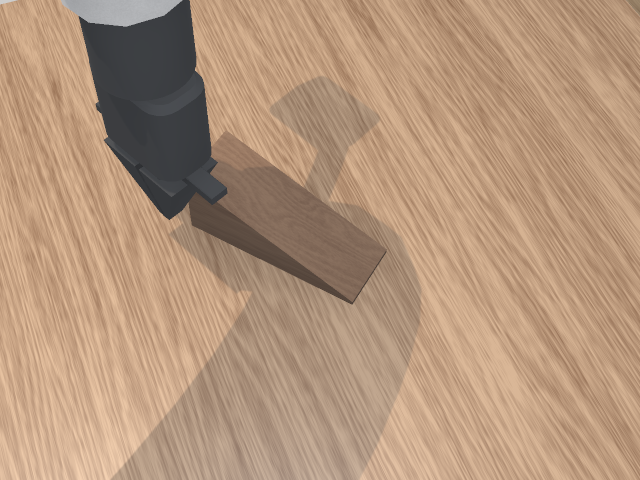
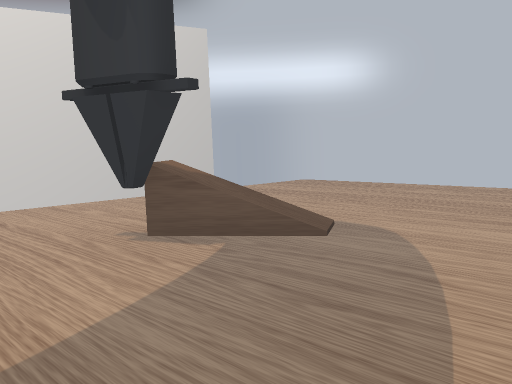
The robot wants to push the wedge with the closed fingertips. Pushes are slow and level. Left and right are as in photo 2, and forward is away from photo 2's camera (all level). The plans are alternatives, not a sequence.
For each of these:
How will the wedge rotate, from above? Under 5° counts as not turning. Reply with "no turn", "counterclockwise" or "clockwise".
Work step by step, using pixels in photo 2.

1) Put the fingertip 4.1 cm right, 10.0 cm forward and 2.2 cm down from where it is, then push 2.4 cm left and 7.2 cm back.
Center of mass: (217, 206)
Path: (214, 202) to (170, 217)
Looking along the push, its line passes 2.9 cm right of the center of mass.
Pushing on the right turns it counterclockwise.
Answer: counterclockwise

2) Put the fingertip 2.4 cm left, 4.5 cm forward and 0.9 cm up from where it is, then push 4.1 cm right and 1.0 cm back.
Center of mass: (217, 206)
Path: (111, 170) to (170, 168)
The line of the push goes through the center of mass.
That leaves almost no lever to turn it.
Answer: no turn
